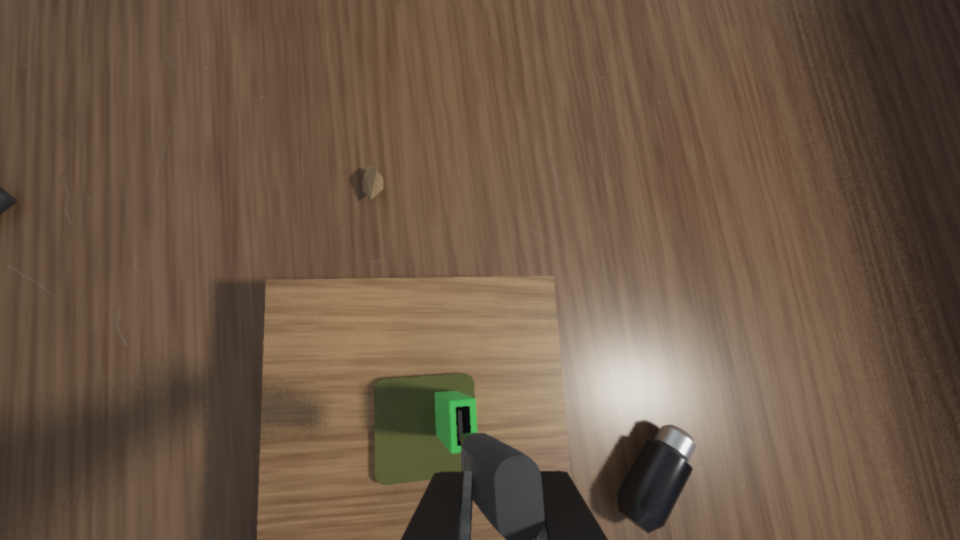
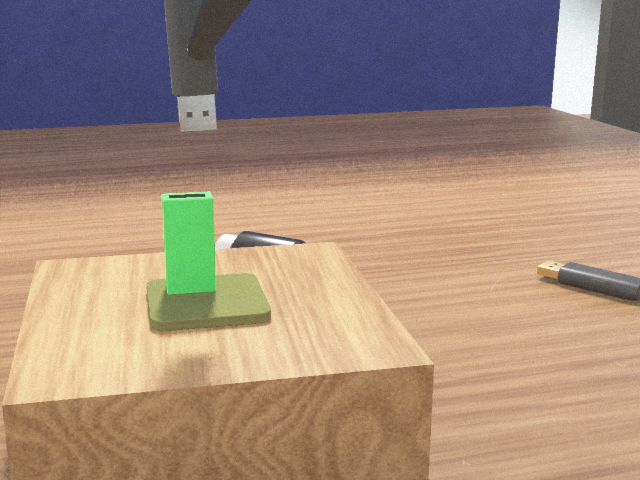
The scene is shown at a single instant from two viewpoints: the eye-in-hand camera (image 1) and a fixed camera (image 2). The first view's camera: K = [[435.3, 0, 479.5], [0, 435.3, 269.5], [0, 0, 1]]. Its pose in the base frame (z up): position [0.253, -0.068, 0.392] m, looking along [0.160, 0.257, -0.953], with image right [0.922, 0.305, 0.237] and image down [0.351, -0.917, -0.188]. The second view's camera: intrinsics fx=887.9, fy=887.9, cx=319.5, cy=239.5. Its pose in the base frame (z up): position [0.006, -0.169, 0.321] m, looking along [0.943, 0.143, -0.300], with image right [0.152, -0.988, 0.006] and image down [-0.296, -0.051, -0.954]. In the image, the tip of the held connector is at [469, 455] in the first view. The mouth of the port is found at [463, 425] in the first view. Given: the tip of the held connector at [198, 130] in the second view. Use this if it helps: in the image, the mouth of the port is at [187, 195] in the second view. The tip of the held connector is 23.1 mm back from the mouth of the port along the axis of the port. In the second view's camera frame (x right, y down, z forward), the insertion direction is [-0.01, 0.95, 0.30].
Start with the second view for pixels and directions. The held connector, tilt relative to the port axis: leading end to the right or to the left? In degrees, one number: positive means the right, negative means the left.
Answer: 3
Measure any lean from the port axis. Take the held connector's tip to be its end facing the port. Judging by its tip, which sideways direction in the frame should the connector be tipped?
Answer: Left
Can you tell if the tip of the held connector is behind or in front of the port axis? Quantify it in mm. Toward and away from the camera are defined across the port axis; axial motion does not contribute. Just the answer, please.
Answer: 2.9 mm in front
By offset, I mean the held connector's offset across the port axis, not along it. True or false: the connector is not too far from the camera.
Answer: True
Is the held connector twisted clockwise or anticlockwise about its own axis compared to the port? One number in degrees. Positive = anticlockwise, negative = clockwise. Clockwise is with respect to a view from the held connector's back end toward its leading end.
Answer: 0
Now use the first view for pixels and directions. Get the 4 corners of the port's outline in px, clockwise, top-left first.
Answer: [455, 406], [469, 405], [471, 444], [457, 446]
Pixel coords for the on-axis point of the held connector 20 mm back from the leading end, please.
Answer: [486, 470]
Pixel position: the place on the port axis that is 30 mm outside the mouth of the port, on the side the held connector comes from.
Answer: [486, 442]
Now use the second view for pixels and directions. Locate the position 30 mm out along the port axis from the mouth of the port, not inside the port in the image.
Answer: [183, 108]
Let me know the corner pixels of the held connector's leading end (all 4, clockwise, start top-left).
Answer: [179, 130], [215, 127], [217, 129], [180, 132]
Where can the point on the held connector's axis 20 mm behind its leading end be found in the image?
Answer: [193, 69]
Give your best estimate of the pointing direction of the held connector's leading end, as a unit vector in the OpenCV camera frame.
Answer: [0.04, 0.95, 0.32]
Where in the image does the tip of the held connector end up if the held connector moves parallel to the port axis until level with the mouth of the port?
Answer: [200, 197]
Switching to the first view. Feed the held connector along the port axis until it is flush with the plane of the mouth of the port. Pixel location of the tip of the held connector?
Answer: [454, 440]
